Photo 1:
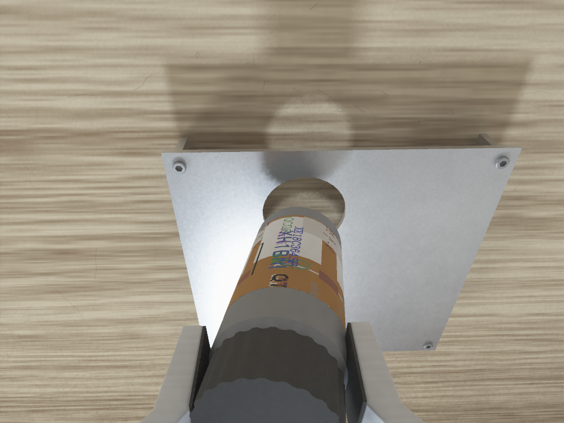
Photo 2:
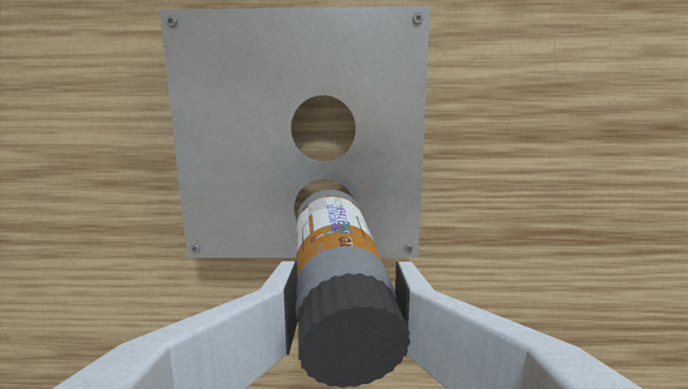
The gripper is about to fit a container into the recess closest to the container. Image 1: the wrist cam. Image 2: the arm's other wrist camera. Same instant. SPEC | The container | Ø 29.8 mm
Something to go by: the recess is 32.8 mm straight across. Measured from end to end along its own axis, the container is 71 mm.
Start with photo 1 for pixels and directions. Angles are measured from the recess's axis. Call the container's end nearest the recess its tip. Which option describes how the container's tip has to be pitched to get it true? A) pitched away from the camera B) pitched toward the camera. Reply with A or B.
B
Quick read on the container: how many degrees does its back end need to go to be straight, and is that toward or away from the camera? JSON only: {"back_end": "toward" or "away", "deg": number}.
{"back_end": "away", "deg": 13.5}
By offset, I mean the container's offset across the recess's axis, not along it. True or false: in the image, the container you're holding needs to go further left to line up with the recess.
False
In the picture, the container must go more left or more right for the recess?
More right
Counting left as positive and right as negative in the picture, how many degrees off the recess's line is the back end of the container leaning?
7.0°
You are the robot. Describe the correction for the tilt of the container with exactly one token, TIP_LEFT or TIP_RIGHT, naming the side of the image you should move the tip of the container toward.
TIP_LEFT
